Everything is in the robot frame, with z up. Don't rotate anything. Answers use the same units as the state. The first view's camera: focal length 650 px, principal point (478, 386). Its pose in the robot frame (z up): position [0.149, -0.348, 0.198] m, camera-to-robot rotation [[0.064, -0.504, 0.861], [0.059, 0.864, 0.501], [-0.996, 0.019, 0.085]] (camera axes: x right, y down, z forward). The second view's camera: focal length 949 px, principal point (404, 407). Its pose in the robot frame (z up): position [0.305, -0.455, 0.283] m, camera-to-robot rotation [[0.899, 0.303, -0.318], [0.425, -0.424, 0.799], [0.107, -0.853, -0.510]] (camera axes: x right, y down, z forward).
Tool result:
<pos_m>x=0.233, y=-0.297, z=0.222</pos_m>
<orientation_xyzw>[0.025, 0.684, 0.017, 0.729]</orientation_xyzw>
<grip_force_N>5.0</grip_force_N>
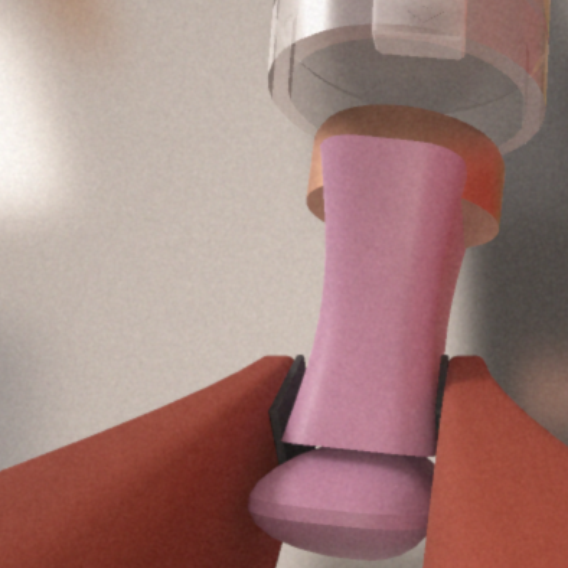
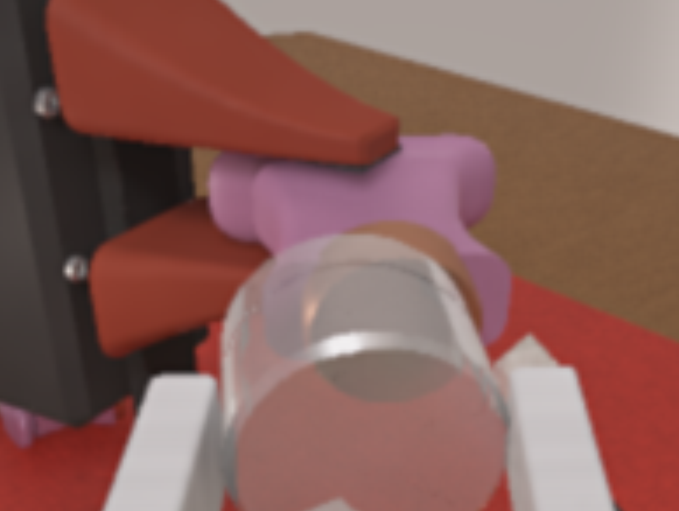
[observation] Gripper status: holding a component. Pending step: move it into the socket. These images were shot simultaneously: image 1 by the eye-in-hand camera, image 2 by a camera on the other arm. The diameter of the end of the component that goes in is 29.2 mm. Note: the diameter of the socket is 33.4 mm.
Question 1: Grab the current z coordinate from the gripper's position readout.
0.222 m
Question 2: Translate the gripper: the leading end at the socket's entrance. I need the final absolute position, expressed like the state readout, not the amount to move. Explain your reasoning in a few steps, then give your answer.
Now at x=0.233, y=-0.297, z=0.222
Move by x=-0.005, y=-0.007, z=-0.001
x: 0.233 - 0.005 = 0.228
y: -0.297 - 0.007 = -0.304
z: 0.222 - 0.001 = 0.221
Answer: x=0.228, y=-0.304, z=0.221
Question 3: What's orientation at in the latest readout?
[0.025, 0.684, 0.017, 0.729]
